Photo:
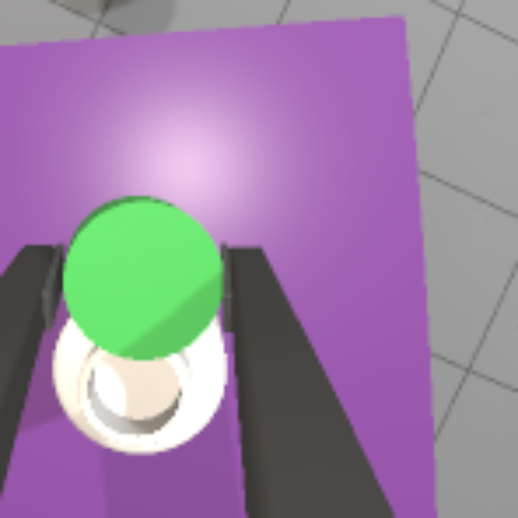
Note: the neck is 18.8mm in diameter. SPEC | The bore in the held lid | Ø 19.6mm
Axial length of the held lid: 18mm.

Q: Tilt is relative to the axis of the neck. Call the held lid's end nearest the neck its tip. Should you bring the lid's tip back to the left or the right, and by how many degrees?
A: The right, 6°

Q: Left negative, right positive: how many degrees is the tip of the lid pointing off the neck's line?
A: -6°

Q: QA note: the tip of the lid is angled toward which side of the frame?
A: Left

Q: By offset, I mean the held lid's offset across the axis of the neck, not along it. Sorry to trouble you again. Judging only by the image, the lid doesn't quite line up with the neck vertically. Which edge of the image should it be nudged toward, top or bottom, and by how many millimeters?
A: Bottom, 21 mm

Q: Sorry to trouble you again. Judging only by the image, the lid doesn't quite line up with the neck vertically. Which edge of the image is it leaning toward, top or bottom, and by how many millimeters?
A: Top, 21 mm
